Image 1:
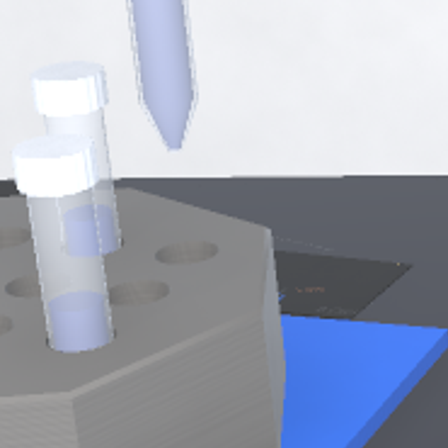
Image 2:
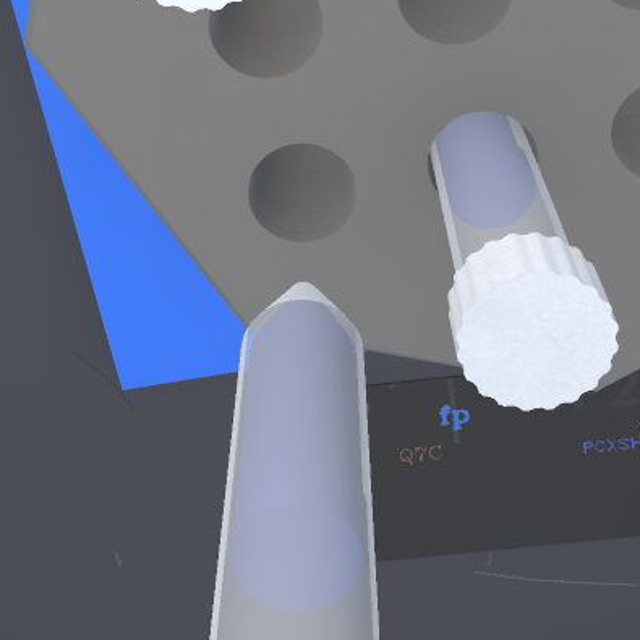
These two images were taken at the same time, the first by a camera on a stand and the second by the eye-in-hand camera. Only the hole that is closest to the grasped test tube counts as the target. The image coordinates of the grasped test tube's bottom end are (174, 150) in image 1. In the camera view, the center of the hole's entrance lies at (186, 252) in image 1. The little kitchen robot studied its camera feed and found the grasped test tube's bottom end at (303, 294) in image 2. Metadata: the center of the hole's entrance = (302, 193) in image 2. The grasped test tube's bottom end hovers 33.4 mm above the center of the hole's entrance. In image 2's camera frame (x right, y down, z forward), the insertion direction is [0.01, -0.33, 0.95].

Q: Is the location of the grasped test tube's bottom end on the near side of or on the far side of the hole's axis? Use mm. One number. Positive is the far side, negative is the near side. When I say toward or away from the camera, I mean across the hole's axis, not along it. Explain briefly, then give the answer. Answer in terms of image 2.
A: Image 2: tip at (303, 294), hole at (302, 193)
Image 1: tip at (174, 150), hole at (186, 252)
Let g be the gap along the axis, d the offset away from image 2's camera, and s the offset to the right in image 2
s ≈ 0.5 mm
In image 2 it looks 15.9 mm out along the axis: 0.45 g + 0.89 d = 15.9
In image 1 it looks 31.6 mm out along the axis: 0.94 g + 0.27 d + 0.23 s = 31.6
Solving: g = 33.2 mm, d = 1.1 mm
Answer: 1.1
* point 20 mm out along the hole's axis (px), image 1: (179, 192)
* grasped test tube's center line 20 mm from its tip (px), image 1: (167, 88)
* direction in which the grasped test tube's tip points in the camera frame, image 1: [0.03, 0.92, 0.40]
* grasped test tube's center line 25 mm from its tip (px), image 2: (301, 389)
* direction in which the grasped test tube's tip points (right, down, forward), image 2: [0.02, -0.33, 0.95]
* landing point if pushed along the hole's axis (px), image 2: (304, 197)
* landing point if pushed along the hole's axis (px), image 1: (187, 251)
